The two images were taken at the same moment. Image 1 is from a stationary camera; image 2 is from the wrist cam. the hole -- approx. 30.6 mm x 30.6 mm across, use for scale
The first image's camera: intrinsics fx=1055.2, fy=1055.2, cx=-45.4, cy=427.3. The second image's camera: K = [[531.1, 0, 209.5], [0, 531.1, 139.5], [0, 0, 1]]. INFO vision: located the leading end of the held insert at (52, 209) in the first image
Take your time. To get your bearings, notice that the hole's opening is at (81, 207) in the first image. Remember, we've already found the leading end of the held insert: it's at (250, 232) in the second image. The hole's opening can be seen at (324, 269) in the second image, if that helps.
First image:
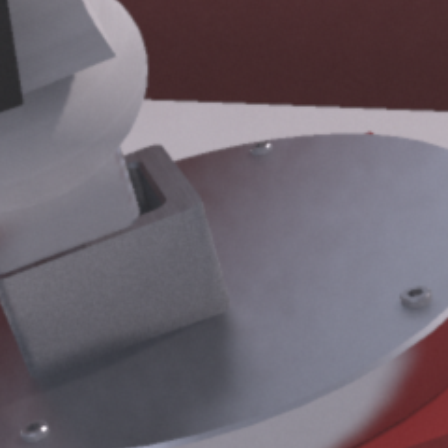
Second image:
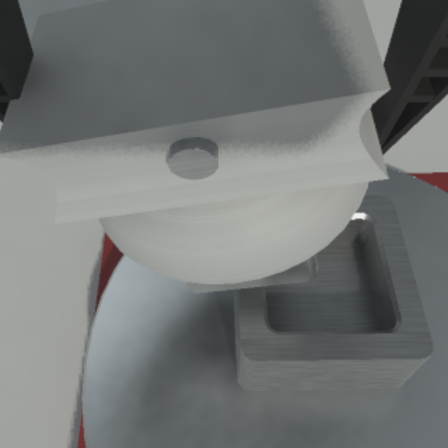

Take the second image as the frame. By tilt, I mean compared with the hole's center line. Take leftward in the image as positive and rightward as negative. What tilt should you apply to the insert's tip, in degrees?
13°

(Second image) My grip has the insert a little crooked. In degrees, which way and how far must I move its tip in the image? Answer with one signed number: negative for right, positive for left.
13°
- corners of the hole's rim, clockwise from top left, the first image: (9, 210), (136, 161), (164, 204), (20, 259)
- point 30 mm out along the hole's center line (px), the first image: (35, 74)
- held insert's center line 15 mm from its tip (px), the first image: (29, 145)
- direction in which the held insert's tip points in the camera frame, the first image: [0.35, 0.65, 0.67]
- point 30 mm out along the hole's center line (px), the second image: (348, 204)
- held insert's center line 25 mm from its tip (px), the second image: (228, 173)
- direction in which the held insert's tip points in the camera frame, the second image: [0.24, 0.63, 0.74]
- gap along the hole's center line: 9 mm
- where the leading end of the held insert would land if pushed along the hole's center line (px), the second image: (248, 249)
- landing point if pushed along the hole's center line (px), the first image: (66, 248)

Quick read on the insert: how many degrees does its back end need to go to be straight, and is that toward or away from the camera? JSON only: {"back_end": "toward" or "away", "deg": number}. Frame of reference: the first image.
{"back_end": "away", "deg": 14}

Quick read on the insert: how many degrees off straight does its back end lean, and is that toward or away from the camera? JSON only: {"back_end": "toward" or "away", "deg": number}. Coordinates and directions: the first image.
{"back_end": "toward", "deg": 14}
